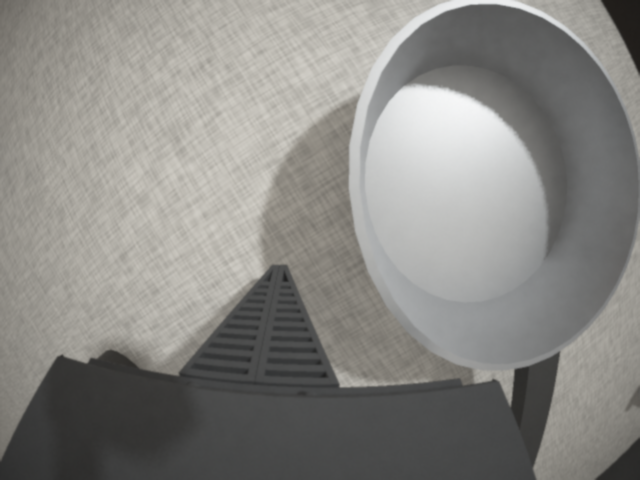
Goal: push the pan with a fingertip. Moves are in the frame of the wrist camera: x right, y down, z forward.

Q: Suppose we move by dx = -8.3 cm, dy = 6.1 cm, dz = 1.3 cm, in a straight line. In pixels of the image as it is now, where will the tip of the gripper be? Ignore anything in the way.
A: (156, 366)

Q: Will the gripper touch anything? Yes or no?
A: No

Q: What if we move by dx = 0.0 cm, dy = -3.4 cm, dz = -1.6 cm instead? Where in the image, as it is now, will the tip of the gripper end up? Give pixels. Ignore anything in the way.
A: (275, 202)

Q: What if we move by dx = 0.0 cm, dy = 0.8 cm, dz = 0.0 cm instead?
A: (280, 292)

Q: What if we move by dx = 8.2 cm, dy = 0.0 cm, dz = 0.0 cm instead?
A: (443, 274)

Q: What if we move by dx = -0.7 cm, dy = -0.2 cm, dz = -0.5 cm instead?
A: (265, 273)

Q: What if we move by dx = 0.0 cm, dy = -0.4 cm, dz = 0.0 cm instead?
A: (280, 268)
